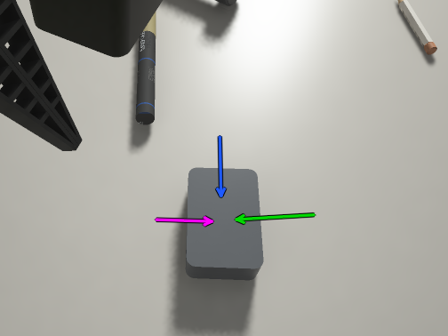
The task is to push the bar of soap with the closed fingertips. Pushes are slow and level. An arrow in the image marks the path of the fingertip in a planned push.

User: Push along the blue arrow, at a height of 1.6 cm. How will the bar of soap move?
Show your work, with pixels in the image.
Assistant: The push goes from (219, 137) to (221, 195).
In the image, it goes mostly down.
The center of mass is at (222, 222).
The push's line passes through the center of mass.
Pushing down, through the center of mass, slides it with almost no turn.
Answer: It slides along with almost no turn.
